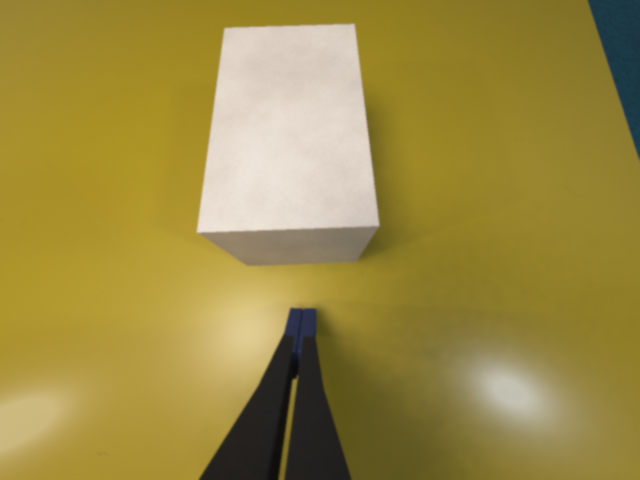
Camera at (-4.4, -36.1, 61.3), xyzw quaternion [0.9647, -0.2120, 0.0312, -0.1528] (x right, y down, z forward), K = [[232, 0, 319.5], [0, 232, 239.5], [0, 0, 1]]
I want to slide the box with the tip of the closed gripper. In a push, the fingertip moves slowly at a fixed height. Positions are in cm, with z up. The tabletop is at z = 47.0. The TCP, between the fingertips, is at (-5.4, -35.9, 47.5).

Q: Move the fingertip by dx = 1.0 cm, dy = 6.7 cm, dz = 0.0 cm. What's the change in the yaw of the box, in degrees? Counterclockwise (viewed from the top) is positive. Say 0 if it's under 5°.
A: -12
